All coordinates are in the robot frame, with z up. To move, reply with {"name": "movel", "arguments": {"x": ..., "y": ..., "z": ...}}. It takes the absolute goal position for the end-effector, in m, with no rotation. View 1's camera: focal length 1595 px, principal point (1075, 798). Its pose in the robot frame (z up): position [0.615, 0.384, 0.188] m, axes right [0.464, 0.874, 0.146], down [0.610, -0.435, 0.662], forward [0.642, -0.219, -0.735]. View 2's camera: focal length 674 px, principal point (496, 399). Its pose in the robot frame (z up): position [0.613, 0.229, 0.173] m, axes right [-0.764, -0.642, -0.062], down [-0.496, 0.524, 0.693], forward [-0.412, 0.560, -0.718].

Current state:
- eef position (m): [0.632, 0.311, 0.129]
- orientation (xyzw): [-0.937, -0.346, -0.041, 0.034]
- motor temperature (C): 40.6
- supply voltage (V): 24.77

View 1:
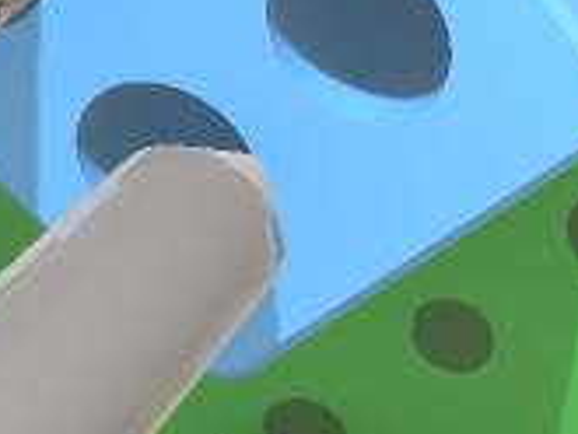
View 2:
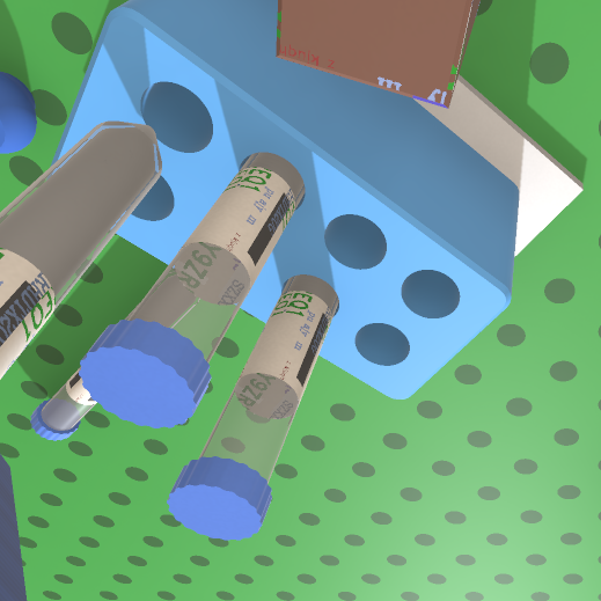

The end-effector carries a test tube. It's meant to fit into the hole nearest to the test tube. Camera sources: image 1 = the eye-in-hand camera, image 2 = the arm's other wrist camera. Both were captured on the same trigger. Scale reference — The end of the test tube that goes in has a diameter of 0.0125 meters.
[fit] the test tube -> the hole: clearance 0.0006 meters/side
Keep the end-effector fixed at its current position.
{"name": "movel", "arguments": {"x": 0.632, "y": 0.311, "z": 0.129}}

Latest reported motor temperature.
40.6 C
